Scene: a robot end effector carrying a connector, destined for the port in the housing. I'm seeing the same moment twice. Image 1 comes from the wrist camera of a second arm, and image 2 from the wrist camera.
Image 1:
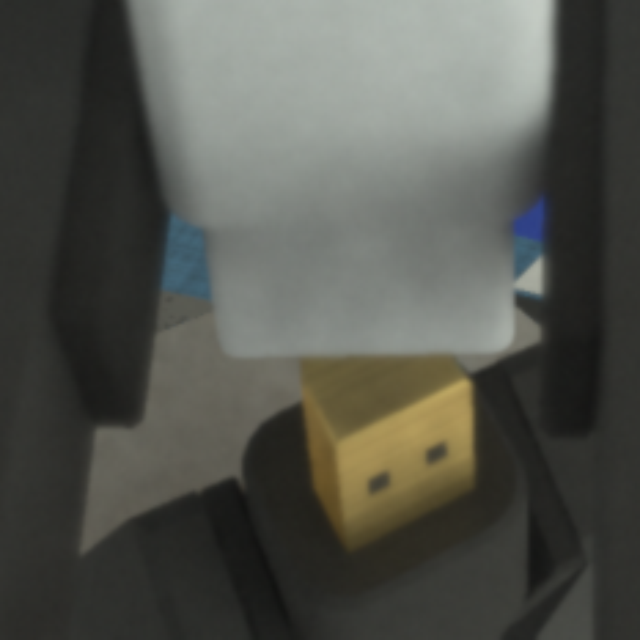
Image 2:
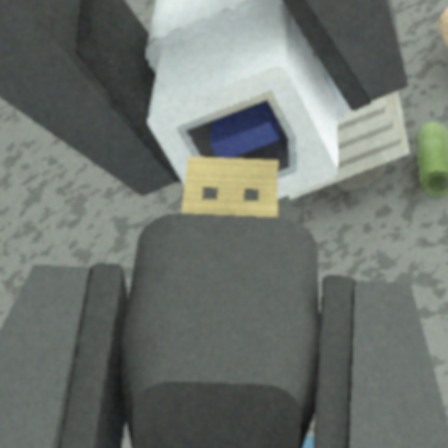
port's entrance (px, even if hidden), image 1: [370, 233]
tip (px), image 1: [374, 359]
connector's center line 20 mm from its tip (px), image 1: [388, 535]
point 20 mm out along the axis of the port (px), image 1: [383, 434]
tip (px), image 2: [231, 190]
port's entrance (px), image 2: [244, 146]
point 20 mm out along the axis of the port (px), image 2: [234, 275]
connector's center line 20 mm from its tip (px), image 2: [222, 338]
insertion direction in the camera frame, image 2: [-0.02, -0.53, 0.85]
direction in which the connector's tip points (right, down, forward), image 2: [-0.04, -0.53, 0.84]
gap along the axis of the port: 9.4 mm
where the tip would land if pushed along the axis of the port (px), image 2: [236, 134]
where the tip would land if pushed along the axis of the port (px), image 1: [367, 259]
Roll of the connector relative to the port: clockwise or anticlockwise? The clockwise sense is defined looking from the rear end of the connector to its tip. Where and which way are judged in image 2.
clockwise
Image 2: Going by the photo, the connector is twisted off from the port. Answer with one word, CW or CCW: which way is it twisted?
CW
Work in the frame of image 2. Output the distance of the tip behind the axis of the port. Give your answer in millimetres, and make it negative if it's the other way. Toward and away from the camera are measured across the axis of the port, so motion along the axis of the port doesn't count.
-1.3
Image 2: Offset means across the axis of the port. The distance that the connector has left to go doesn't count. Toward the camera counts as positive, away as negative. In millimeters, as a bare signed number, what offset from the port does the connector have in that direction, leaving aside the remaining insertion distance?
1.3
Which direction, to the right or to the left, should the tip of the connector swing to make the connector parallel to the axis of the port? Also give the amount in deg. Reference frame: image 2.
0.7° right
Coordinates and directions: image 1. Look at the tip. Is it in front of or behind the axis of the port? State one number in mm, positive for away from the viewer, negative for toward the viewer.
-1.5
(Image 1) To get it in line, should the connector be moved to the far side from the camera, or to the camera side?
To the far side from the camera, 1.5 mm.
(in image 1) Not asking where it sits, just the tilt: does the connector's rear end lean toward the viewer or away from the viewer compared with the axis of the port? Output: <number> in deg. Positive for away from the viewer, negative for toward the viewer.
0.7
